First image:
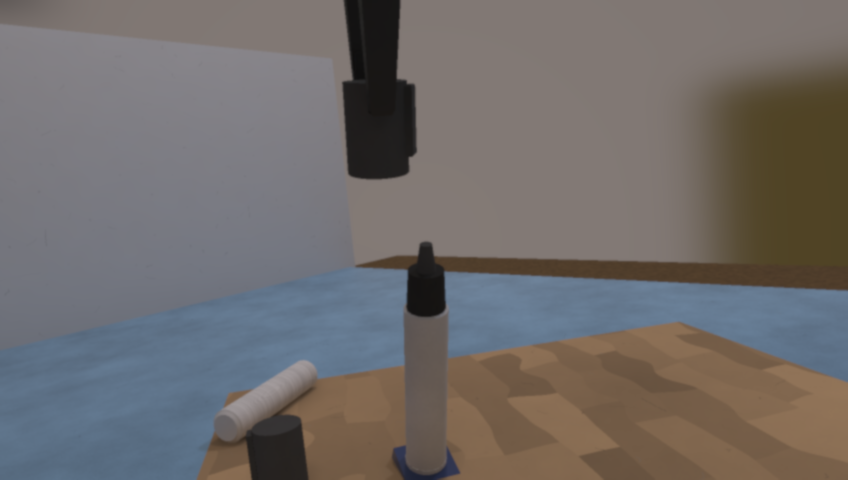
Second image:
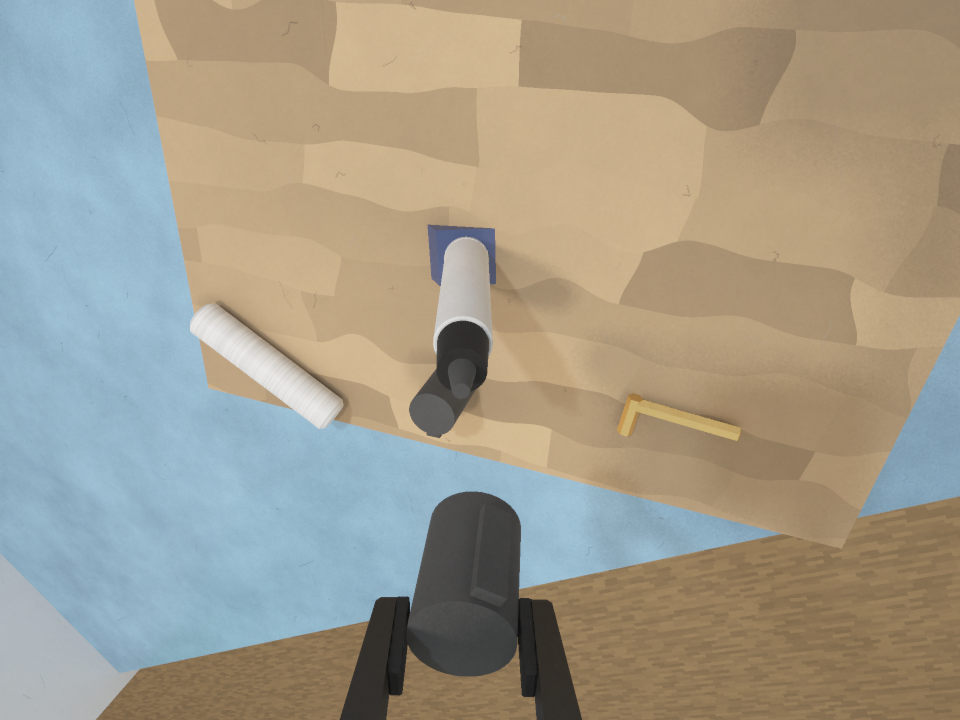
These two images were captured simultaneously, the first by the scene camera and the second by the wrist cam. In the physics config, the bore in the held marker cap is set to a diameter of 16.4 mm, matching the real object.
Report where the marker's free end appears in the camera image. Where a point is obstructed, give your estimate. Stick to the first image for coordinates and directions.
(426, 244)

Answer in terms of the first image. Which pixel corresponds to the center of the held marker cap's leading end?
(378, 172)

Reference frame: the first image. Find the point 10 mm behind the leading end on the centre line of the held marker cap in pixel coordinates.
(377, 142)

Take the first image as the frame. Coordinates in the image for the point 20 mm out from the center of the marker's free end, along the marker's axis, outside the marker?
(426, 192)

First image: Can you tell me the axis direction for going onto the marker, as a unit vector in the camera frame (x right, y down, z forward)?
[0.00, 0.92, 0.40]

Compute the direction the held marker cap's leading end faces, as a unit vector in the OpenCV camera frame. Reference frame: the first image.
[0.02, 0.95, 0.32]

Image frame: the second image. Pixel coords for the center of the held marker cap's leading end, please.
(475, 526)

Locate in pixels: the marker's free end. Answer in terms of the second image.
(461, 391)

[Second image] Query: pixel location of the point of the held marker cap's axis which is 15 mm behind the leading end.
(469, 578)

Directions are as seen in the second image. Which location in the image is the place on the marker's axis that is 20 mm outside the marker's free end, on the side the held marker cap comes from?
(459, 437)

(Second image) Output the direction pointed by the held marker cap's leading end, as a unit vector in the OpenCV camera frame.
[0.09, -0.47, 0.88]

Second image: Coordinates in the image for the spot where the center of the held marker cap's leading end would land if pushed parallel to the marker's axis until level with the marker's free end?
(475, 447)

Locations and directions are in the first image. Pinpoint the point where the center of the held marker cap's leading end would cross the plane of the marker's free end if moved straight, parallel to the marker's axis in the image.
(381, 253)

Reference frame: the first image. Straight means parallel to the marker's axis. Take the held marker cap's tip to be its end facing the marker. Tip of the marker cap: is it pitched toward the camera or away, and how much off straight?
Toward, 5.0°

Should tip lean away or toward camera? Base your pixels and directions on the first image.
away

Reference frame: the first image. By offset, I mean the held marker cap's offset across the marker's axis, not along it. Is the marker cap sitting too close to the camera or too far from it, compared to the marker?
Too close

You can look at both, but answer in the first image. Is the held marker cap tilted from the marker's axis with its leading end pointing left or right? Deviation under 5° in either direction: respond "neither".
neither

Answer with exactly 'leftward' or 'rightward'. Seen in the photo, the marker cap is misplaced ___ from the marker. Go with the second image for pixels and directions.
rightward

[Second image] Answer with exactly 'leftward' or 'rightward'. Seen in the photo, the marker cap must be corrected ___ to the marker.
leftward
